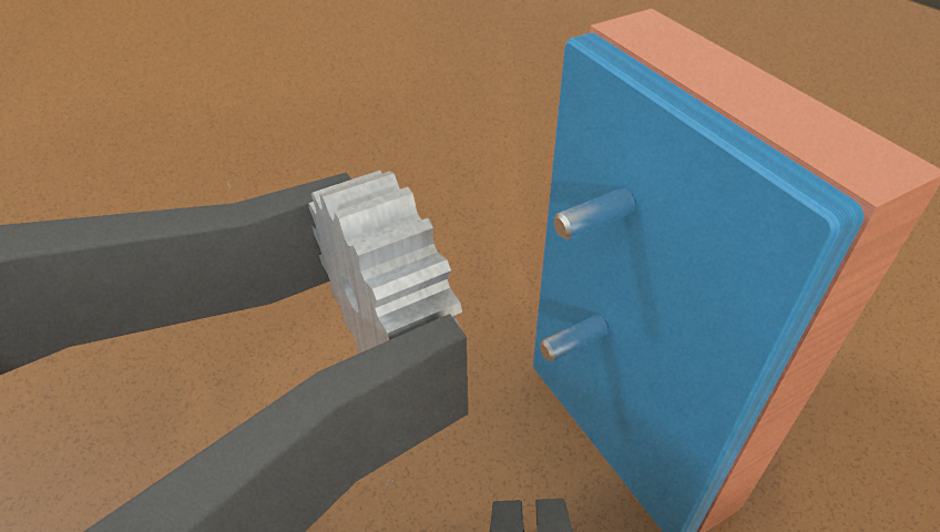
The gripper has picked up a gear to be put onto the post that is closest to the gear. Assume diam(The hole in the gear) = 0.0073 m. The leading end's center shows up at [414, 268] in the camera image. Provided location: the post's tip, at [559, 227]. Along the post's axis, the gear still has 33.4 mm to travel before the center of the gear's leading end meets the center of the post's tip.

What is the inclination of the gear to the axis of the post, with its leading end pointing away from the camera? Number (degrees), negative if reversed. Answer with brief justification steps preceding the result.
If it were straight, the gear would be seen about 74° from end-on
It's seen about 74° from end-on
Its rear end leans 74 - 74 = 0°
Answer: 0
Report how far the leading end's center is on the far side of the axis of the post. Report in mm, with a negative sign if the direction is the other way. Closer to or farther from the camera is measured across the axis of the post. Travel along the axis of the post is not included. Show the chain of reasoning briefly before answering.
Leading end at [414, 268], post at [559, 227]
Gap along the axis ≈ 33.4 mm
Pushed straight on, it lands at [561, 210]
Its miss has a component of 8.0 px closer to the camera
Scale that way ≈ 2.38 px/mm
Offset = 8.0 / 2.38 = 3.4 mm
Answer: -3.4
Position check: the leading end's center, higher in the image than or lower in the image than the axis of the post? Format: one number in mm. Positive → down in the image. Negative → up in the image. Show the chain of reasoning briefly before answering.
Leading end at [414, 268], post at [559, 227]
Gap along the axis ≈ 33.4 mm
Pushed straight on, it lands at [561, 210]
Its miss has a component of 15.0 px up in the image
Scale that way ≈ 4.84 px/mm
Offset = 15.0 / 4.84 = 3.1 mm
Answer: -3.1
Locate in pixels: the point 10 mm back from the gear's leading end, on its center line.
[365, 287]
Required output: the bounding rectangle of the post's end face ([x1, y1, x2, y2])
[553, 217, 565, 237]
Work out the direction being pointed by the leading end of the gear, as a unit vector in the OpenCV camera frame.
[0.87, -0.35, 0.35]
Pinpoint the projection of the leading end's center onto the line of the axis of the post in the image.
[416, 285]
